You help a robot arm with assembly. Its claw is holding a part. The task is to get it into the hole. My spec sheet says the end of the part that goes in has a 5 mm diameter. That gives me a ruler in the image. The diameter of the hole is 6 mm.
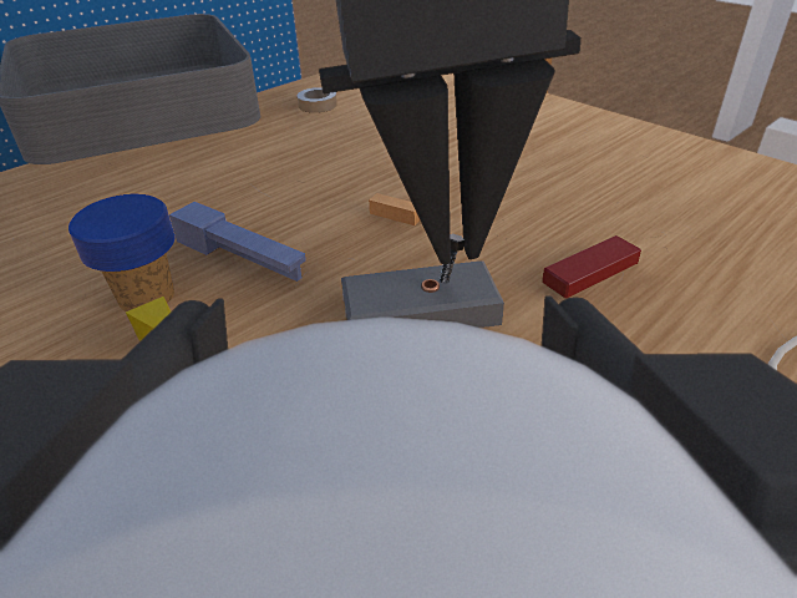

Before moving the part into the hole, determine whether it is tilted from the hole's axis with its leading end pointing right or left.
left

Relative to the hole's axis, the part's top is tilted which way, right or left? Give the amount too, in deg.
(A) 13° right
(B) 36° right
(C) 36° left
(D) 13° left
A

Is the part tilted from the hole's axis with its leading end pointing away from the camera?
no

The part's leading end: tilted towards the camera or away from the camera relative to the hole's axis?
towards

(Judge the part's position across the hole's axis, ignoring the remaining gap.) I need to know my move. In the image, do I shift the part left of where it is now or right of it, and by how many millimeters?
Left of it, 6.1 mm

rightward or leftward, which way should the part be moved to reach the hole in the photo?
leftward

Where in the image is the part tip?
[443, 281]

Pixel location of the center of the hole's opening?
[430, 284]

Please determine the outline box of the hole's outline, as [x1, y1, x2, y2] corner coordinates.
[423, 280, 436, 288]

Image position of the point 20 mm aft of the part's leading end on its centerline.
[454, 241]

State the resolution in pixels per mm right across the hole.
2.2

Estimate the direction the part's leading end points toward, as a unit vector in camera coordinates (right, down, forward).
[-0.21, 0.86, 0.47]

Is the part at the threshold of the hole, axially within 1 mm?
yes

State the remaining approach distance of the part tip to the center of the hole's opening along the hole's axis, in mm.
0.8 mm

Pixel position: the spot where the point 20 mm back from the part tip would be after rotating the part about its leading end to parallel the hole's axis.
[444, 244]

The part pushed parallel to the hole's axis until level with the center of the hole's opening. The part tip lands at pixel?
[443, 282]
